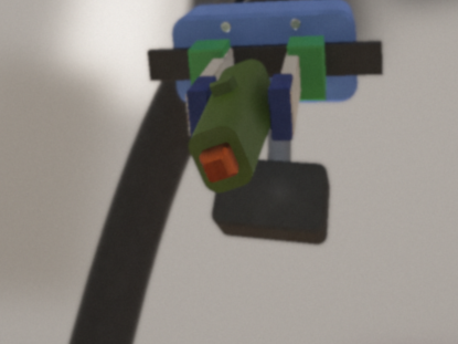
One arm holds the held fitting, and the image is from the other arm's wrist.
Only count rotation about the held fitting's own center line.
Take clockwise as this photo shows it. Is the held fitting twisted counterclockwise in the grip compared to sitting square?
yes
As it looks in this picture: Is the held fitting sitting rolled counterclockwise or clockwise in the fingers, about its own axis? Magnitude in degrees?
counterclockwise, 19°
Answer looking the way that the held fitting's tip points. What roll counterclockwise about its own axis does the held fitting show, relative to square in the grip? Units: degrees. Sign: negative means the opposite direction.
-19
